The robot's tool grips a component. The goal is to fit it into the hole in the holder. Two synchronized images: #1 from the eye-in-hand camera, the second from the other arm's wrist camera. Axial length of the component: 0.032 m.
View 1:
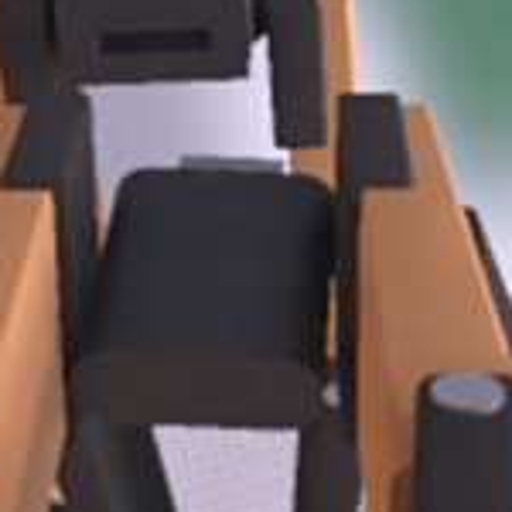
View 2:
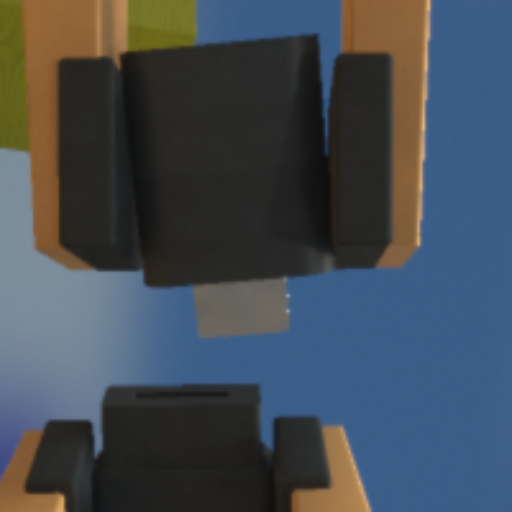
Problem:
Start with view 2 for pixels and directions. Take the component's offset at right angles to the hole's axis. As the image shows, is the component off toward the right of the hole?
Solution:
Yes
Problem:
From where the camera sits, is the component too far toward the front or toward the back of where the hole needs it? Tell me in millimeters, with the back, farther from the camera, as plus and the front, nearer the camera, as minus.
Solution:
-9 mm
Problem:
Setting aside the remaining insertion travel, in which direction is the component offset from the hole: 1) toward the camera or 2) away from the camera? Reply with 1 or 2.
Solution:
1
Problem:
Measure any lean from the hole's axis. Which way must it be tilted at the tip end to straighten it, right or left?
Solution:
left
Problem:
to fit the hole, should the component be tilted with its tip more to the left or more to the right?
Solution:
left
